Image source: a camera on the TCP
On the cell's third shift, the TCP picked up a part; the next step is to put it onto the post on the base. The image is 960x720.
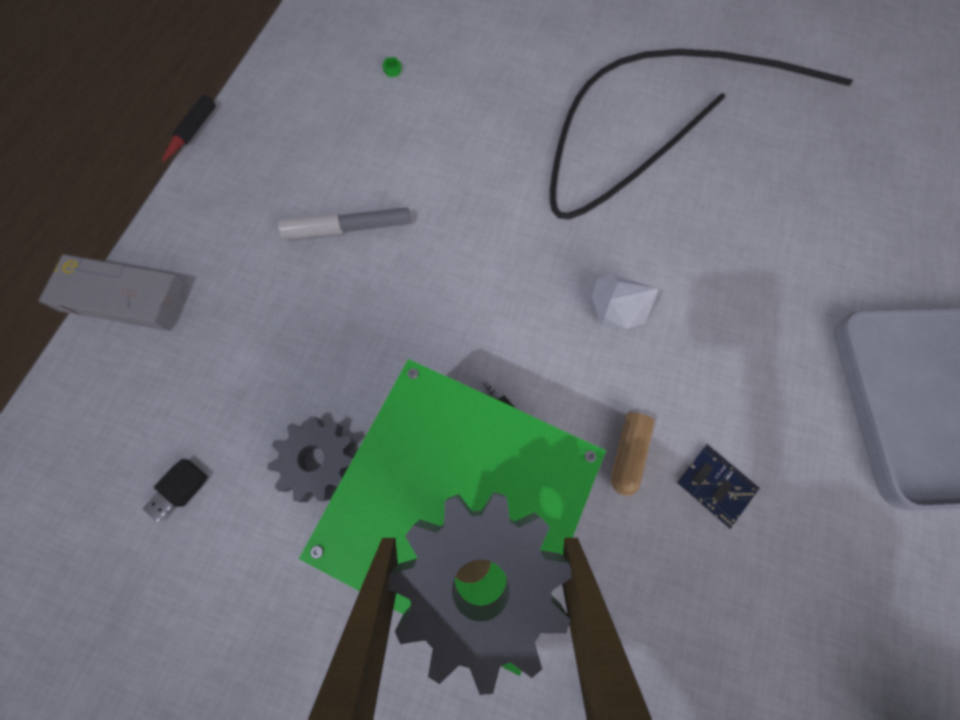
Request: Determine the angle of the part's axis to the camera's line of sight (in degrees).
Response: 13
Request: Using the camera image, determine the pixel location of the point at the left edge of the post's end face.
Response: (448, 559)
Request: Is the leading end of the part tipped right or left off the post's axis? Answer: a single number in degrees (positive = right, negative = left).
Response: 1
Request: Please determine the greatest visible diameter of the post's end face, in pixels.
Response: 46
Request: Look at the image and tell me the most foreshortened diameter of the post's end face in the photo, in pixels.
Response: 43
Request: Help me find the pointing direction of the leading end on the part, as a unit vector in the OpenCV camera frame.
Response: [0.00, 0.21, 0.98]
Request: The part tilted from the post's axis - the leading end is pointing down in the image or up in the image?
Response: Up
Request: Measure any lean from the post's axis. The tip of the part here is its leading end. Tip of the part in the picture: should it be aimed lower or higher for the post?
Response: lower
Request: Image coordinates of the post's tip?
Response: (469, 559)
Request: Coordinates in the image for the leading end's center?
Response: (480, 577)
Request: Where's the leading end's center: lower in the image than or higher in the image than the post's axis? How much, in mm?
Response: 3.2 mm lower
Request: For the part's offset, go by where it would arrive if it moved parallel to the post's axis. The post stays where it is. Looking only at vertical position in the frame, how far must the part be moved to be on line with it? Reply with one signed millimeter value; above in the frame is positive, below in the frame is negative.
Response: +3.2 mm
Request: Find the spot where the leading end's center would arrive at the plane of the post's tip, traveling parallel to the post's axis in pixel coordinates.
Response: (479, 570)
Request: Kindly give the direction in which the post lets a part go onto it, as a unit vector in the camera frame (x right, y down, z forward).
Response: [-0.03, 0.31, 0.95]
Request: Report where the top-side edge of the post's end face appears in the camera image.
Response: (469, 536)
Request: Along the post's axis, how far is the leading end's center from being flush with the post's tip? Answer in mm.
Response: Unclear from nearly end-on: about 3 to 20 mm. A side view would settle it.
